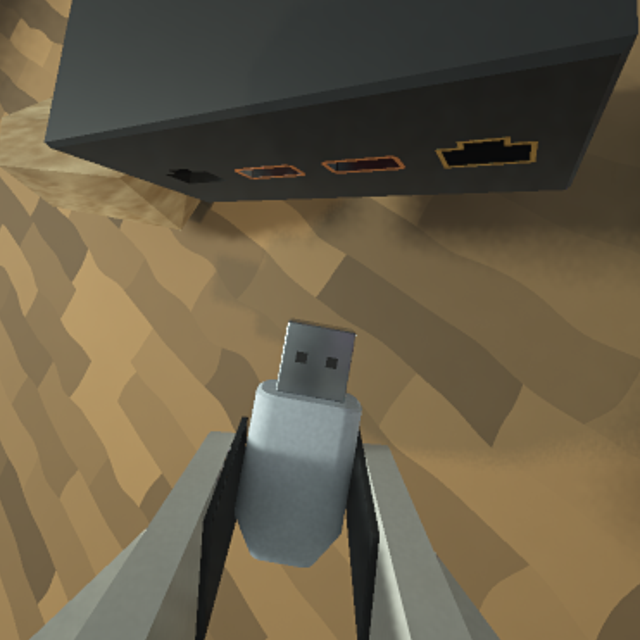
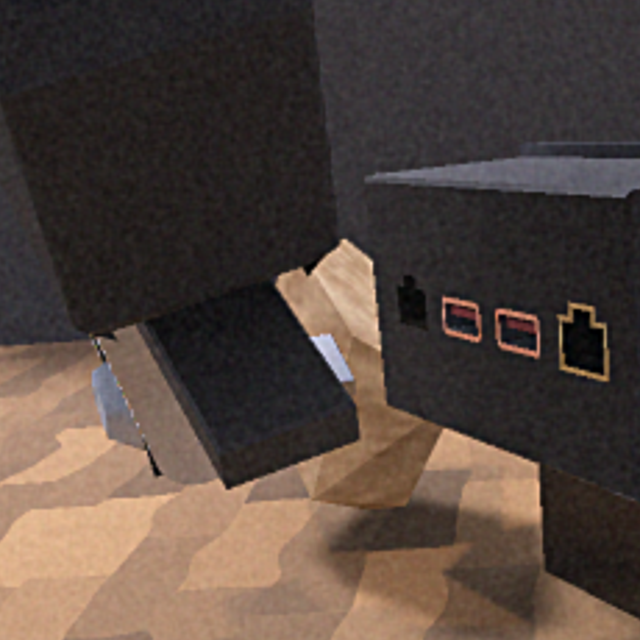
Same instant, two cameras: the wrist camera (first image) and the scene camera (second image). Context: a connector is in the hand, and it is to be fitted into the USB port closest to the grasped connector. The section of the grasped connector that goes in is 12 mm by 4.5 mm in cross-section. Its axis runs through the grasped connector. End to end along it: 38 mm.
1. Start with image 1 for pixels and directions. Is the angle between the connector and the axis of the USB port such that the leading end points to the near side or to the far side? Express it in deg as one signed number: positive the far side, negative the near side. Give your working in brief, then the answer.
If it were straight, the connector would be seen about 95° from end-on
It's seen about 98° from end-on
Its back end leans 98 - 95 = 3° to the far side, so its leading end points to the near side
So: -3

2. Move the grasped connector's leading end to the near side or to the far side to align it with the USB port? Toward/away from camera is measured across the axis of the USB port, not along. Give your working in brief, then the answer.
Image 1: leading end at (322, 325), USB port at (362, 165)
Image 2: leading end at (342, 367), USB port at (517, 332)
Let g be the gap along the axis, d the offset away from image 1's camera, and s the offset to the right in image 1
s ≈ -4.8 mm
In image 1 it looks 28.4 mm out along the axis: 0.94 g + 0.33 d + 0.01 s = 28.4
In image 2 it looks 0.7 mm across the axis (down is positive): 0.81 d + 0.58 s = 0.7
Solving: g = 28.8 mm, d = 4.3 mm
So: near side

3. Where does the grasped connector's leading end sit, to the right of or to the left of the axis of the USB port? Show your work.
Leading end at (322, 325), USB port at (362, 165)
Gap along the axis ≈ 28.6 mm
Pushed straight in, it lands at (335, 170)
Its miss has a component of 26.1 px left
Scale that way ≈ 5.48 px/mm
Offset = 26.1 / 5.48 = 4.8 mm
So: left

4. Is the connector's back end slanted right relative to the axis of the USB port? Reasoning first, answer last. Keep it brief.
Leading end at (322, 325)
30 mm back along its center line: (291, 499)
If it were straight, that would be at (306, 506)
The difference has a component of 15.7 px left
At about 5.87 px/mm, that's 15.7 / 5.87 = 2.7 mm
Its back end leans asin(2.7 / 30) = 5° that way, so its leading end points right
So: no

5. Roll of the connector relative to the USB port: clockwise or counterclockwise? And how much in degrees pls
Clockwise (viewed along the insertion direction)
clockwise, 28 degrees

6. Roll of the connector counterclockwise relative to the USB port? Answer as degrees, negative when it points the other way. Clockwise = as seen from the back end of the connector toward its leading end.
-28

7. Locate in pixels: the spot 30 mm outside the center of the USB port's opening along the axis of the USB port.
(348, 338)

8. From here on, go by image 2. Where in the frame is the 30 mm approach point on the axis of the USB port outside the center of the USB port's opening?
(348, 361)

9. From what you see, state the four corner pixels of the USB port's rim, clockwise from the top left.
(498, 313), (536, 321), (537, 352), (500, 342)

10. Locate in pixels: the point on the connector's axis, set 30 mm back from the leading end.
(155, 397)

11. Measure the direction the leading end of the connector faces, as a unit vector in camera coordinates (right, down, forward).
[0.93, -0.21, 0.30]

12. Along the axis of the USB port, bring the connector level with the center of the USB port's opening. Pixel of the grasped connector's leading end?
(500, 339)

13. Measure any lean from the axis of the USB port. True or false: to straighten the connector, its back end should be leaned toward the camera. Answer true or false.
true
